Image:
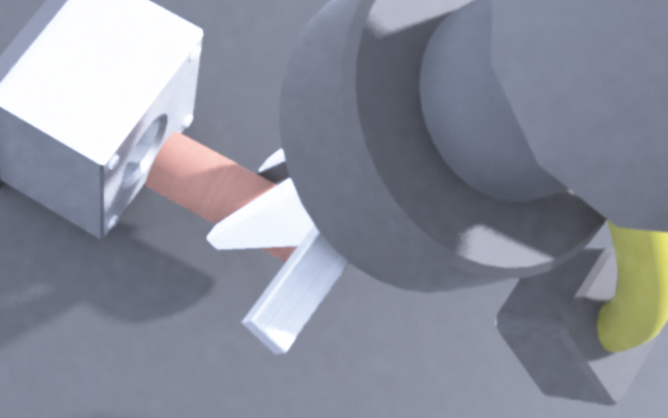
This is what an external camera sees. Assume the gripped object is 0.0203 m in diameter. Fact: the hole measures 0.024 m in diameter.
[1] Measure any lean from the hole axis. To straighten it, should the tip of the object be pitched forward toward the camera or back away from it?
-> The tip should be pitched back away from the camera.
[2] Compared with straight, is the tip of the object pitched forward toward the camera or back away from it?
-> The tip is pitched forward toward the camera.
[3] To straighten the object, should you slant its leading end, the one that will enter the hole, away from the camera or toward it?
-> away
